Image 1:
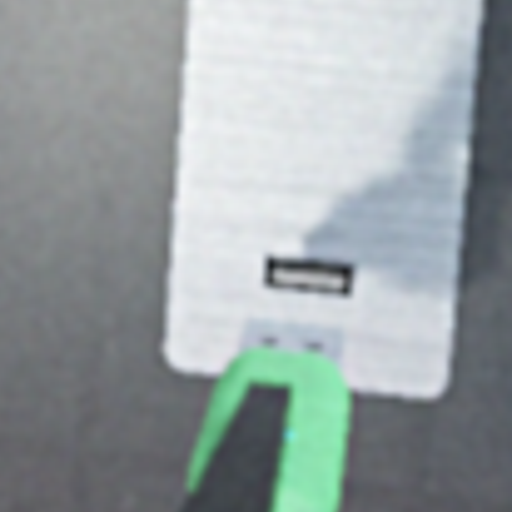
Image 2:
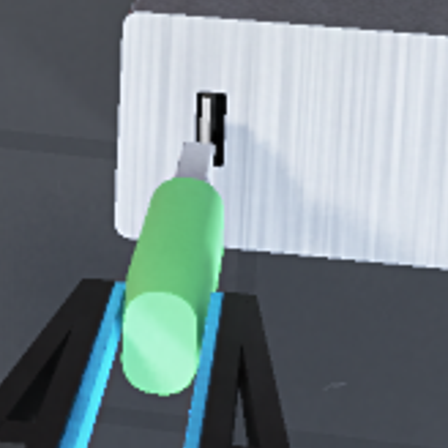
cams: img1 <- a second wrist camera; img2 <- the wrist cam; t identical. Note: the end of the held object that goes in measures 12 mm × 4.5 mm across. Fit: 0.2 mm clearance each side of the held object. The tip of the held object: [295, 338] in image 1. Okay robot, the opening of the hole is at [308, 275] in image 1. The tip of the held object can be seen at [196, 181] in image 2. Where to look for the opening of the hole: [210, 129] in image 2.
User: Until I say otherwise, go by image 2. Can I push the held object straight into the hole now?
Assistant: Yes. It's lined up and straight, so slide it straight in.
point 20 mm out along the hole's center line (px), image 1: [292, 351]
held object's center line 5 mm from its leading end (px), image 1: [290, 359]
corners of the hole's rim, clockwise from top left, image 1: [264, 253], [355, 263], [352, 298], [261, 288]
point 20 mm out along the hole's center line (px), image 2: [195, 193]
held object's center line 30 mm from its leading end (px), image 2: [166, 312]
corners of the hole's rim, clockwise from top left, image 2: [197, 90], [227, 93], [223, 167], [193, 164]
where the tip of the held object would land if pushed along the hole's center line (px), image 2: [209, 129]
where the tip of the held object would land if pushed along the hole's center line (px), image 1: [308, 276]
